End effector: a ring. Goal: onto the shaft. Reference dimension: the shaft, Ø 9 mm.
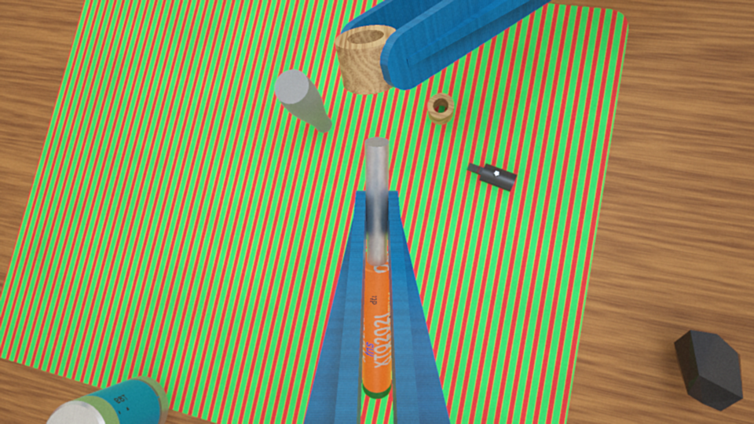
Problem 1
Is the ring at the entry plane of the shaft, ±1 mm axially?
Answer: No

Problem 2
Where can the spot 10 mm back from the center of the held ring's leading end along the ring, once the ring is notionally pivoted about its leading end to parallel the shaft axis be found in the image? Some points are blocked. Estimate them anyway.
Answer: (371, 52)

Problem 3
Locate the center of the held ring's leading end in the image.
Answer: (372, 81)

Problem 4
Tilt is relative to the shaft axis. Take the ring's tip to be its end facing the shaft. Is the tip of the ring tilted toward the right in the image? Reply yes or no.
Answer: yes

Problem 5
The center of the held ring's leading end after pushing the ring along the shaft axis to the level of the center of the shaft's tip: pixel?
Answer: (372, 130)

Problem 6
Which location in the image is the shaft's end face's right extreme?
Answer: (389, 141)

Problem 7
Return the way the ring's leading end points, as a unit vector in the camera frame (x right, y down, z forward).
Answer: [0.13, 0.74, 0.67]

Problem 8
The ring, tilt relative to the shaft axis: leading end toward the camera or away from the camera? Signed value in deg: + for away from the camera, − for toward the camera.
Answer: 8

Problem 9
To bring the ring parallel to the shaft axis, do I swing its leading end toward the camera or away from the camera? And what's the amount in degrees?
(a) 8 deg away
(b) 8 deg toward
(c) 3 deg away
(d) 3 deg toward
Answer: b

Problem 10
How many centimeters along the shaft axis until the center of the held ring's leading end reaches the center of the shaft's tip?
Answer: 1.91 cm

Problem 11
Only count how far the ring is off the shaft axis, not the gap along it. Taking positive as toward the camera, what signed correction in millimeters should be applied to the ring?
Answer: +10.7 mm

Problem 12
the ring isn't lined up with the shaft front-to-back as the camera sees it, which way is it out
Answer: back, away from the camera

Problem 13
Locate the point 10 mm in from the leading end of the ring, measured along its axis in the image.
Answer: (368, 54)

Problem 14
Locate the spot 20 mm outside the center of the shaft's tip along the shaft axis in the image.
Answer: (376, 87)

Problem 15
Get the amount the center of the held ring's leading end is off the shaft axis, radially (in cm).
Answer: 1.08 cm
